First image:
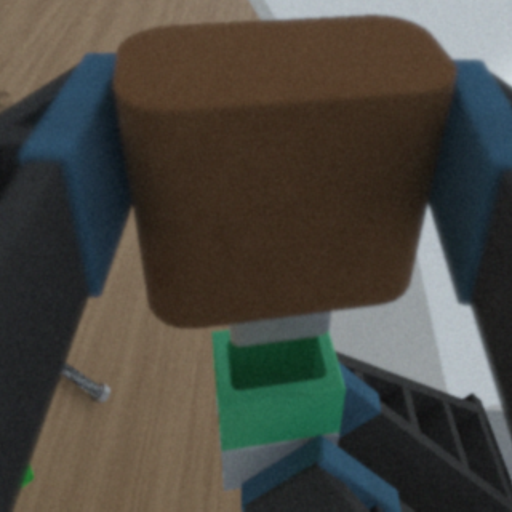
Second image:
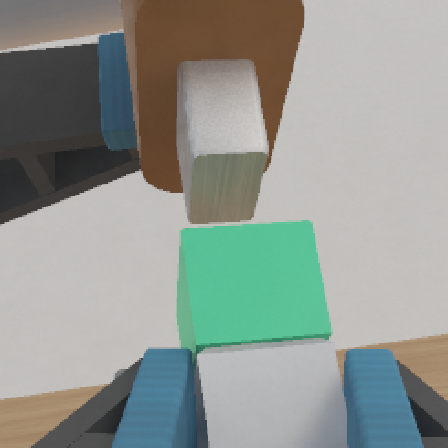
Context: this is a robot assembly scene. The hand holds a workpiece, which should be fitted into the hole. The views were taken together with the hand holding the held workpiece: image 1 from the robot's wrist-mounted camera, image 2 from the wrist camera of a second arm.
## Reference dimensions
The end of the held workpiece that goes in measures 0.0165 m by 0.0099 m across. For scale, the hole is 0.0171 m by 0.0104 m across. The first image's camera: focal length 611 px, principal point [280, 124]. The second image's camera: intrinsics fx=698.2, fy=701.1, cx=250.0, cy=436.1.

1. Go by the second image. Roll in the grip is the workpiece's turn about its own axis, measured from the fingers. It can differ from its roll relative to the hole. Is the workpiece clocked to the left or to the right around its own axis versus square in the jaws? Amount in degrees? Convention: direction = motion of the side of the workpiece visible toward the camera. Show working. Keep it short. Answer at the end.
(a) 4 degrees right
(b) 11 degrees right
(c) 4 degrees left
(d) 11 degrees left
Across its leading end, its midline runs from [191, 192] to [260, 189]
Square in the fingers, that would run from [191, 196] to [260, 185]
So it's rolled about 11° to the right
Answer: b
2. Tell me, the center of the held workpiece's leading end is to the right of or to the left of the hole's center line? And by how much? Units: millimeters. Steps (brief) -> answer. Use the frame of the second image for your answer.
Leading end at [225, 190], hole at [236, 268]
Gap along the axis ≈ 11.5 mm
Pushed straight in, it lands at [237, 268]
Its miss has a component of 1.2 px to the right
Scale that way ≈ 7.67 px/mm
Offset = 1.2 / 7.67 = 0.2 mm
Answer: Right, 0.2 mm
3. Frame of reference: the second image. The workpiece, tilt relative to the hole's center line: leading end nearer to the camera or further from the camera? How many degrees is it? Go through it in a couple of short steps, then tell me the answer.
Leading end at [225, 190]
20 mm back along its center line: [206, 65]
If it were straight, that would be at [206, 65]
The difference has a component of 0.2 px nearer to the camera
At about 5.35 px/mm, that's 0.2 / 5.35 = 0.0 mm
Its tail end leans asin(0.0 / 20) = 0° that way
Answer: 0 degrees
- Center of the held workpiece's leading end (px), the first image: [276, 317]
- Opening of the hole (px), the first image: [275, 358]
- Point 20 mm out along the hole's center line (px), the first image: [278, 284]
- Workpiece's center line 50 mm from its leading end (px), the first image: [285, 58]
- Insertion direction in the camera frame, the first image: [-0.02, 0.82, 0.58]
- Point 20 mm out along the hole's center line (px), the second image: [216, 136]
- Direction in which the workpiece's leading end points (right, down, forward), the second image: [0.14, 0.96, -0.23]
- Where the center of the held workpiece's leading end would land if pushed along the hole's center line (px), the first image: [275, 357]
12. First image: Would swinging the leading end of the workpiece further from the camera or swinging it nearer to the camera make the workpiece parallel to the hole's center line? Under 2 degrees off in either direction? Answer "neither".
neither
